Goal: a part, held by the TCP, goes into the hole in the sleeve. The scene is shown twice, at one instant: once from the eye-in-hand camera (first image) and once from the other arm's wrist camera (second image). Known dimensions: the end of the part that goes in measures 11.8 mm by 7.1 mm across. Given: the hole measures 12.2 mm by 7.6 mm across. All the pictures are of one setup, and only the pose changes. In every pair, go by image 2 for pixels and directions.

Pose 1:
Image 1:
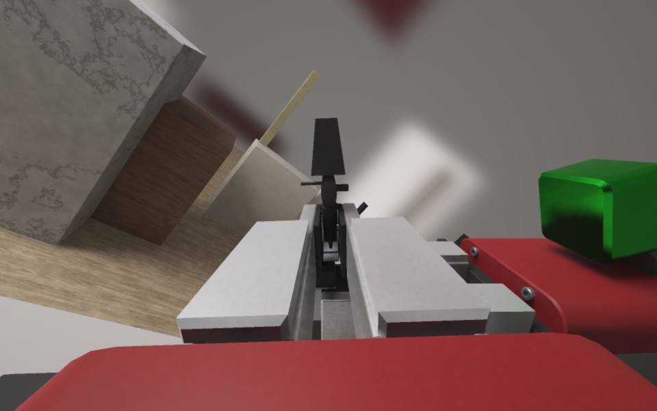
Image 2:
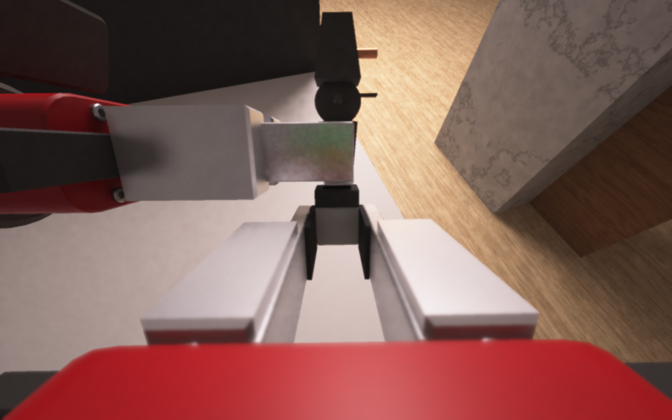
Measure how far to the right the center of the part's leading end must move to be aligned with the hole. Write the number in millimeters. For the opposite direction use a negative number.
-0.8

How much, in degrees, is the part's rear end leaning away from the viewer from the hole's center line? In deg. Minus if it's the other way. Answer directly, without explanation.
2

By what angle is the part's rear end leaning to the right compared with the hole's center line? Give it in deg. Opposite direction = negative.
0

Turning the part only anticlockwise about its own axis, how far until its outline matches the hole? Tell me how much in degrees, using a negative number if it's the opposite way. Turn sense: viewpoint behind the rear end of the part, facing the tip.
0

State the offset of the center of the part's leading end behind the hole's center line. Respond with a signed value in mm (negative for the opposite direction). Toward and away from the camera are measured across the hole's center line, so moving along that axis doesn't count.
-4.9

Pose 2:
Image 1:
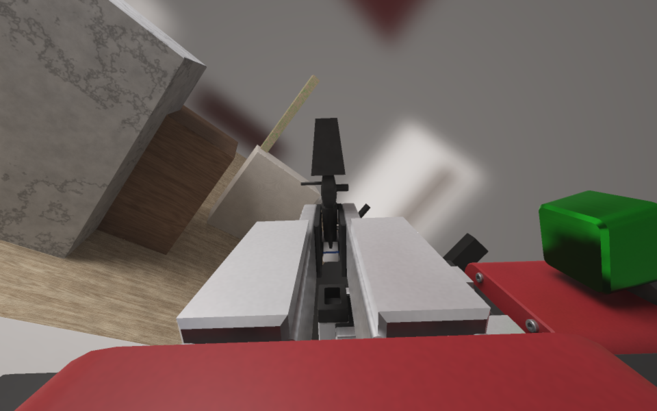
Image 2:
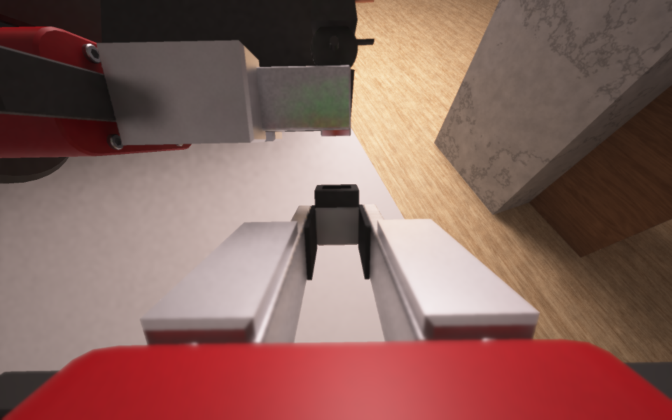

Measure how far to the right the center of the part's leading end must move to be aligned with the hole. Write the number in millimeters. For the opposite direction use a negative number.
0.0

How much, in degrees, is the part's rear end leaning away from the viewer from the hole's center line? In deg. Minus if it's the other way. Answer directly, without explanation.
0

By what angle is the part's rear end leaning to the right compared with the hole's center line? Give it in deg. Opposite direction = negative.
0

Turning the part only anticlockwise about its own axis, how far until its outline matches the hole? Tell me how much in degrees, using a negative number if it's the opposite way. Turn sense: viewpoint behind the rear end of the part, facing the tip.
0

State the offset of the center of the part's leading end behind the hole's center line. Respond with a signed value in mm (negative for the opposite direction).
0.0

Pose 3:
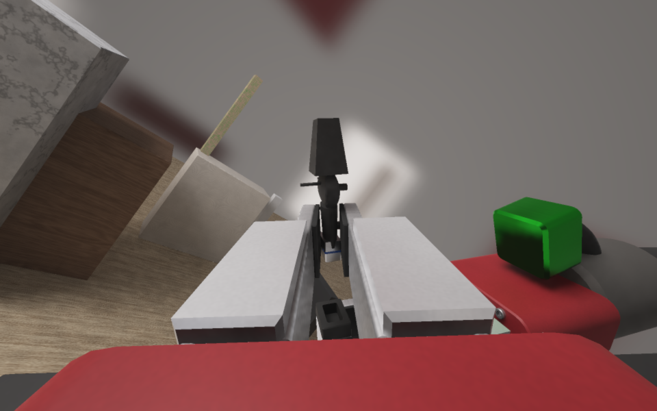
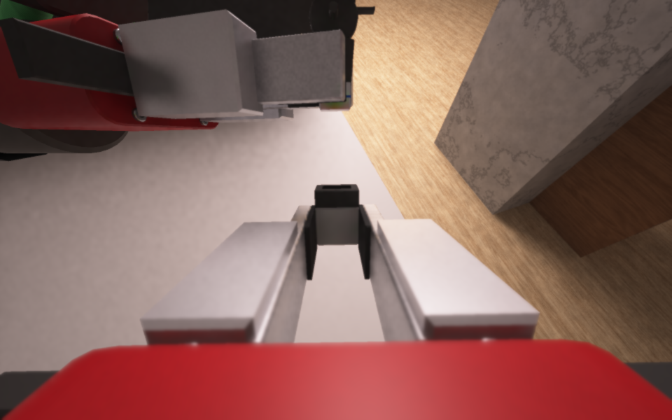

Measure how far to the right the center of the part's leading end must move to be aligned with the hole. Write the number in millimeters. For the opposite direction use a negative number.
0.2

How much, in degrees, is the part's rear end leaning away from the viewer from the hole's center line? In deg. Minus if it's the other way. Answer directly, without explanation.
0

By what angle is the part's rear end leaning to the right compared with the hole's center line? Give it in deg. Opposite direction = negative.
0

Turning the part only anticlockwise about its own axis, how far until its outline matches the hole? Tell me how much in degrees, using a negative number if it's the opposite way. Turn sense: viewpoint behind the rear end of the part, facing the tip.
0

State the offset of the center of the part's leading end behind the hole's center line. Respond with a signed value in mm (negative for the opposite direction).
0.0

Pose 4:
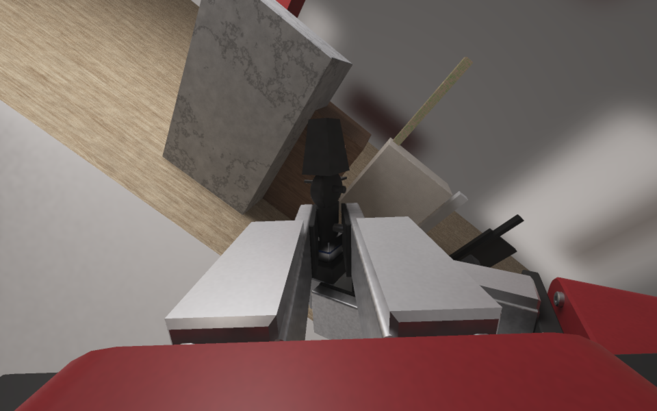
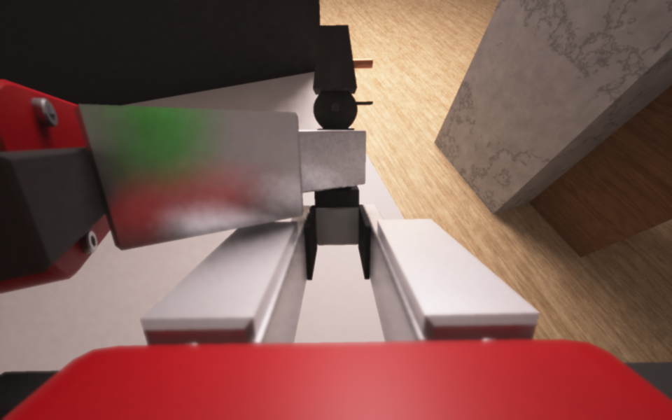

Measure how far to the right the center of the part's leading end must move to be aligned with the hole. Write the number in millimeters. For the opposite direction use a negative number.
0.0

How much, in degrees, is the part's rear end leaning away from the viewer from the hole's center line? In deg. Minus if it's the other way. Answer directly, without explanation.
0

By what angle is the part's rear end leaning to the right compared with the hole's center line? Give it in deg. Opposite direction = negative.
0

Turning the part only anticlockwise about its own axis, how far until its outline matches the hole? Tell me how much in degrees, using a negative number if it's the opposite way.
0

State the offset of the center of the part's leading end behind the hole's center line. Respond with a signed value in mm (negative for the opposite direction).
0.0

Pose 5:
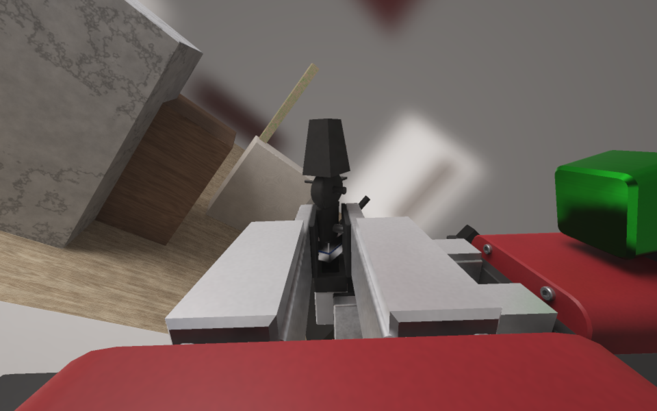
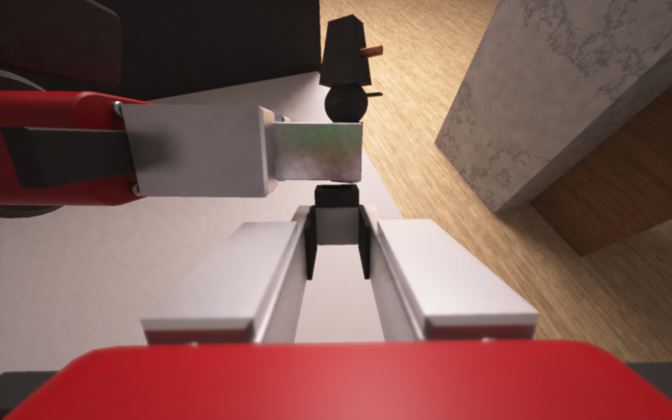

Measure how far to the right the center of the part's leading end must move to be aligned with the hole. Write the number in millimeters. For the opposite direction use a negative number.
-3.8

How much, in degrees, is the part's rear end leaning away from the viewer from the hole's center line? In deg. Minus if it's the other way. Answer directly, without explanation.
0

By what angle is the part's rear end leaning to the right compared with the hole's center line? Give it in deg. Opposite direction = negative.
0

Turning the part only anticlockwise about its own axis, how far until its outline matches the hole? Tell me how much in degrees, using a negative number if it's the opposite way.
32

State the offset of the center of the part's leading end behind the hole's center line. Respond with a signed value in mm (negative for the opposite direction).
0.2
